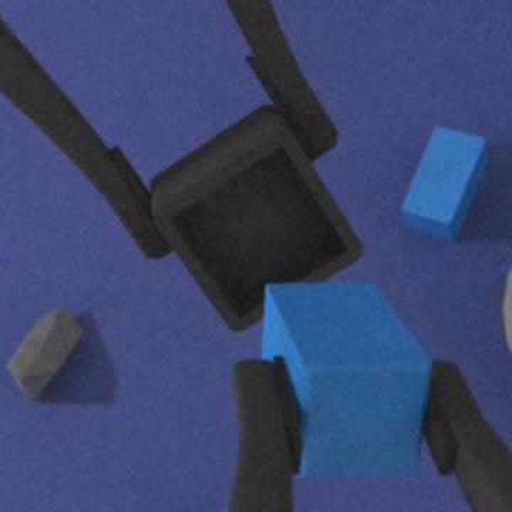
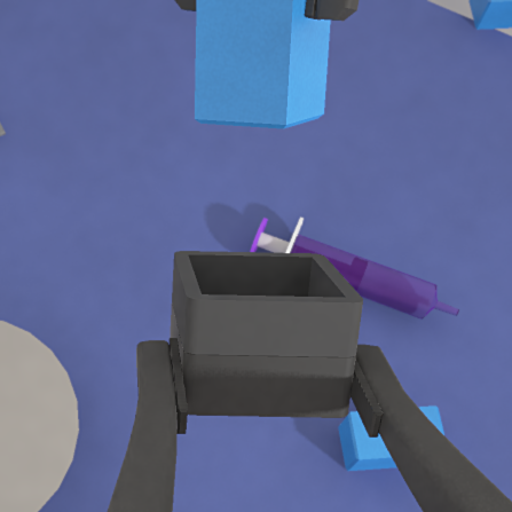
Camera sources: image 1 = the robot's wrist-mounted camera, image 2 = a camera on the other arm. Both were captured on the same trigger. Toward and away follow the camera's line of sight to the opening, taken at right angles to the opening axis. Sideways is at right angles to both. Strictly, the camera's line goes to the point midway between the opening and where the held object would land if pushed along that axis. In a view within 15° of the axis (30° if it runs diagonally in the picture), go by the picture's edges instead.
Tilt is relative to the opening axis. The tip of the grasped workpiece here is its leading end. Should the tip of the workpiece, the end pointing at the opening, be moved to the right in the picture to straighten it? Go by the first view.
Yes
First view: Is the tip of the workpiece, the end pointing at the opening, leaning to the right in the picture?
No
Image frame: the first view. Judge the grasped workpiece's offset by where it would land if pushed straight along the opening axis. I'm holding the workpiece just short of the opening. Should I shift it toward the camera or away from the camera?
I should shift it toward the camera.
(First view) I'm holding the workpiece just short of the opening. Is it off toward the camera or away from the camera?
It's off away from the camera.
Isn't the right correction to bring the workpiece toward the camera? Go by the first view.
Yes
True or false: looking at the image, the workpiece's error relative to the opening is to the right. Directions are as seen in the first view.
True
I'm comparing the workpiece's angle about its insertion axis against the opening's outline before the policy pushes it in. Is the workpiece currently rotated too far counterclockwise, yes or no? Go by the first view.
No.
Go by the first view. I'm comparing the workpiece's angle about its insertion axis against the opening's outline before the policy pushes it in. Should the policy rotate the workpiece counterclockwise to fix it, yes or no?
Yes.
